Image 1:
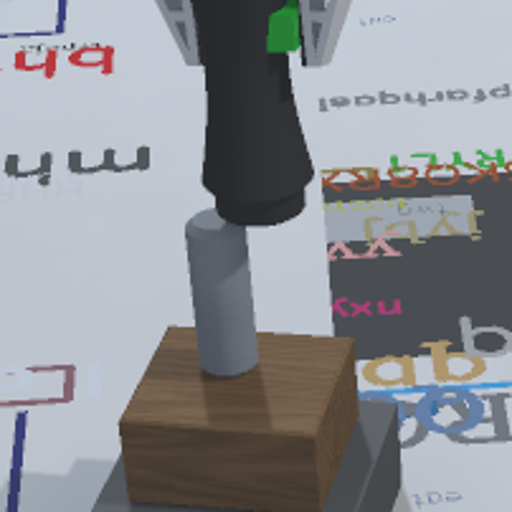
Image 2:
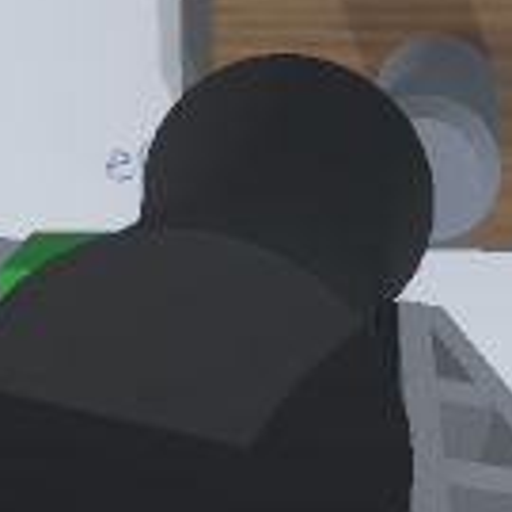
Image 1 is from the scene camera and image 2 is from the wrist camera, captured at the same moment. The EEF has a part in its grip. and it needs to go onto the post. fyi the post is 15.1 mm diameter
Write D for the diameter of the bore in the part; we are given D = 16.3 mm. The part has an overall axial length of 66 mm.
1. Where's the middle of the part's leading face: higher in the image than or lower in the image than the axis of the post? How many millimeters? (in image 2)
Higher, 0.3 mm
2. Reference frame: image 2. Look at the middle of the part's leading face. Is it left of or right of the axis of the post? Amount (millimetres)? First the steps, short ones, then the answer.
Leading end at (295,178), post at (424,173)
Gap along the axis ≈ 4.4 mm
Pushed straight on, it lands at (301,167)
Its miss has a component of 123.2 px left
Scale that way ≈ 10.03 px/mm
Offset = 123.2 / 10.03 = 12.3 mm
Answer: Left, 12.3 mm
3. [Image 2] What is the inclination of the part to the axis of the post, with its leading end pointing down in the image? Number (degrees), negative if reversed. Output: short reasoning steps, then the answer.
Leading end at (295,178)
50 mm back along its center line: (217,361)
If it were straight, that would be at (208,362)
The difference has a component of 1.5 px up in the image
At about 14.35 px/mm, that's 1.5 / 14.35 = 0.1 mm
Its back end leans asin(0.1 / 50) = 0° that way
Answer: 0
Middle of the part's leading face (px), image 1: (261,206)
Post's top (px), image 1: (214,218)
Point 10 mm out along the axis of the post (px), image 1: (210,181)
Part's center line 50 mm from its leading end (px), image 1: (241,11)
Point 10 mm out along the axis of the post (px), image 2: (419,200)
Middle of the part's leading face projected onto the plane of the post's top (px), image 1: (262,222)
